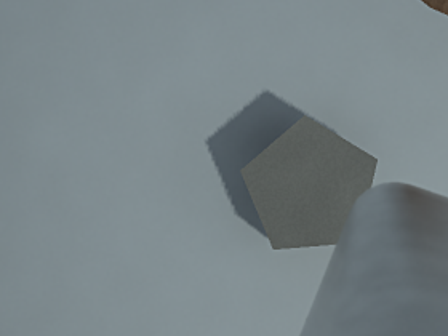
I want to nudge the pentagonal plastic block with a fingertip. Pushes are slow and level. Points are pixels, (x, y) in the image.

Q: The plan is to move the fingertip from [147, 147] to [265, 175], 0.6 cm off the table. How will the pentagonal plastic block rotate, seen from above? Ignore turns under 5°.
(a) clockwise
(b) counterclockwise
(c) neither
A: c
